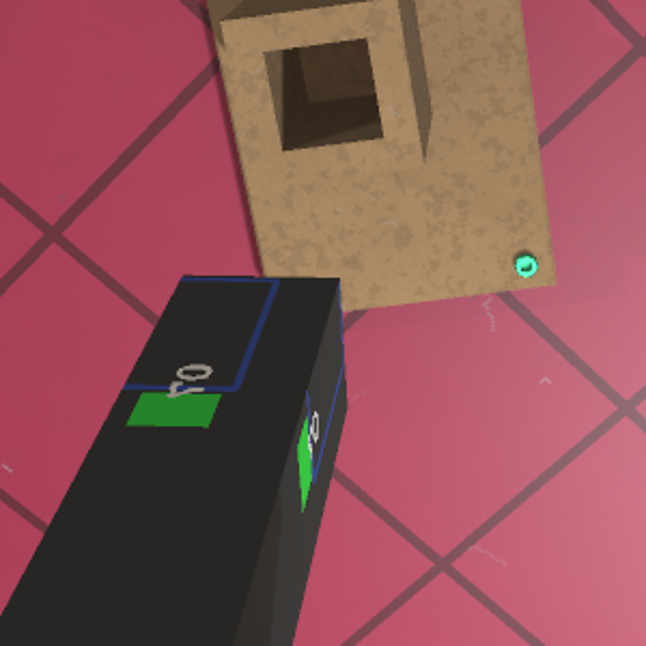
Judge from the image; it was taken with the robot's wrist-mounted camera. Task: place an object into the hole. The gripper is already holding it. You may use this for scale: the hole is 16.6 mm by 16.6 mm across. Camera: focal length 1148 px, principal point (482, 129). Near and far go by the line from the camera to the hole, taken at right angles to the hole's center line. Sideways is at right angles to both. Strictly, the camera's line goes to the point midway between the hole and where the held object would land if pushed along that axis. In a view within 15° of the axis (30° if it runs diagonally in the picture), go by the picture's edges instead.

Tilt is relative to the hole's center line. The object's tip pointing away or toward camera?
toward
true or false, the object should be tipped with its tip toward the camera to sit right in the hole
false
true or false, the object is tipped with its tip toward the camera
true
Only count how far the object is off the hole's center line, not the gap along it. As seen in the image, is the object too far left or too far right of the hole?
Too far right
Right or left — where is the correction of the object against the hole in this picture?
Left
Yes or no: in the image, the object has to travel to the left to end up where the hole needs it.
Yes
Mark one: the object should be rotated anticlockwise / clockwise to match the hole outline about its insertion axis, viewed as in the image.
anticlockwise
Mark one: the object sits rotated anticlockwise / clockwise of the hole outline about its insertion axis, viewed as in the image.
clockwise
